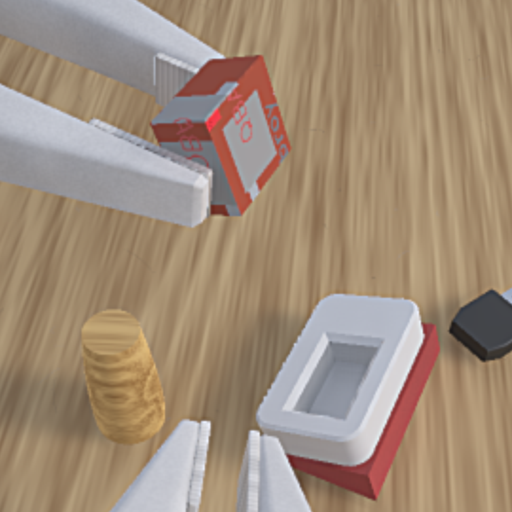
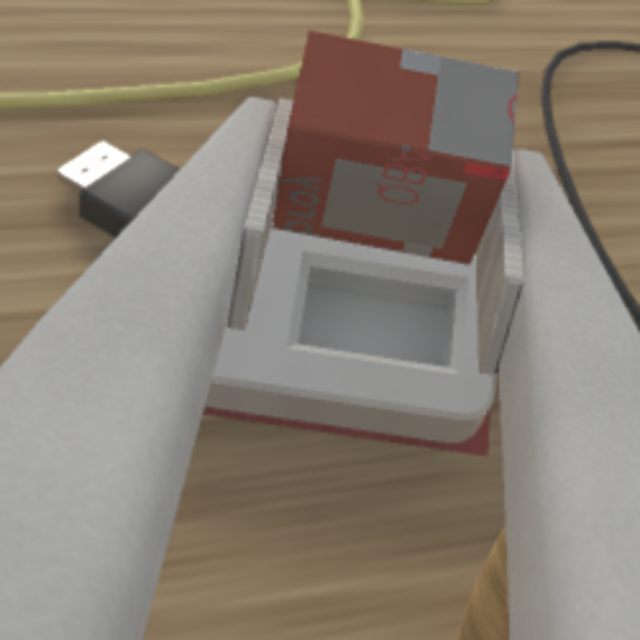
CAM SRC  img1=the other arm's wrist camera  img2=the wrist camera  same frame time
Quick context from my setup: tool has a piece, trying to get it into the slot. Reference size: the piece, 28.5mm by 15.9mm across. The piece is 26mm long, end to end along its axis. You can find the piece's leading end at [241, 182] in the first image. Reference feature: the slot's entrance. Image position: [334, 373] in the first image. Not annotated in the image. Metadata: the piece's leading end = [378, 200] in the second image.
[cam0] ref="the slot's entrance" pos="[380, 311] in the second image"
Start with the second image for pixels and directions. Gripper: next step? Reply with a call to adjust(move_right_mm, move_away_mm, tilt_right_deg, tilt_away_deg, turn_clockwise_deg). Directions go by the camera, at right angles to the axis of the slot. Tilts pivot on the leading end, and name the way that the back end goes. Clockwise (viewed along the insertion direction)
adjust(5.7, 15.0, 0, 0, -1)
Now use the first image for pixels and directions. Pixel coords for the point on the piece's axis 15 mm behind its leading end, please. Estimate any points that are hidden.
[222, 130]
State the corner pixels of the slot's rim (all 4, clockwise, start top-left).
[327, 337], [376, 342], [341, 414], [290, 406]
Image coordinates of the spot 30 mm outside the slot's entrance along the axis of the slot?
[308, 299]
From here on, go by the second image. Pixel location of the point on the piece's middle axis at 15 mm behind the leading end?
[394, 144]
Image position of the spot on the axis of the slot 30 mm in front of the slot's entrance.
[406, 234]
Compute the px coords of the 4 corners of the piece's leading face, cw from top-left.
[291, 137], [479, 173], [469, 266], [271, 229]
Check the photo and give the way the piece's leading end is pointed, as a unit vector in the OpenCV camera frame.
[-0.18, 0.59, 0.79]
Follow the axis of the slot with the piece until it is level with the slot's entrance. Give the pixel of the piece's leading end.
[330, 373]
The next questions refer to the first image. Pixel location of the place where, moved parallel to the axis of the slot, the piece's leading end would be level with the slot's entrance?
[303, 350]
